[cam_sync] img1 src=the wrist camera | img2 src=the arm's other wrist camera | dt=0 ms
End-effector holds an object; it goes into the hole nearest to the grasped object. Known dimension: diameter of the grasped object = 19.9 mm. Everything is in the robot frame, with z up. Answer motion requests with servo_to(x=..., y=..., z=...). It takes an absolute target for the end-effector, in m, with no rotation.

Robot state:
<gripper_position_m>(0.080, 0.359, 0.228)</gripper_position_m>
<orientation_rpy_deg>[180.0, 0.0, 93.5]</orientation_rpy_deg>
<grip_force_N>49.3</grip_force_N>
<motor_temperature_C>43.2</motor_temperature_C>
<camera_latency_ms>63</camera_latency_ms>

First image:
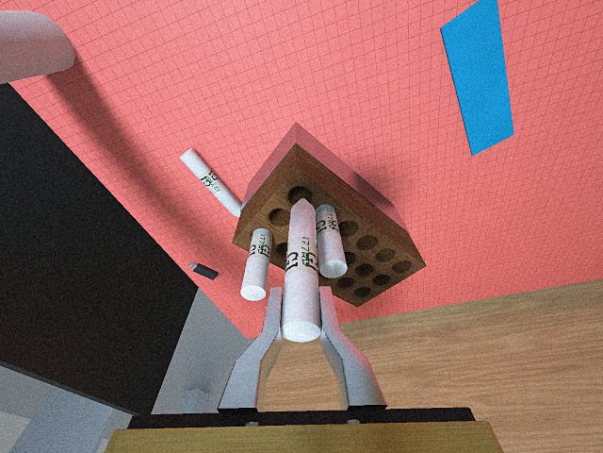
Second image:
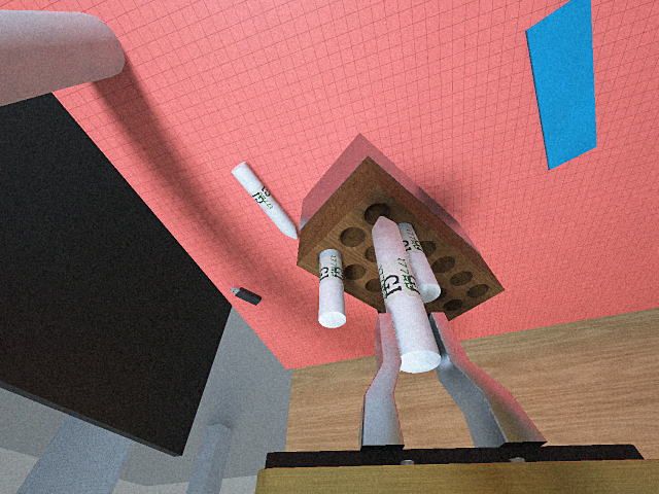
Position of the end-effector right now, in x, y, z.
(0.080, 0.359, 0.228)
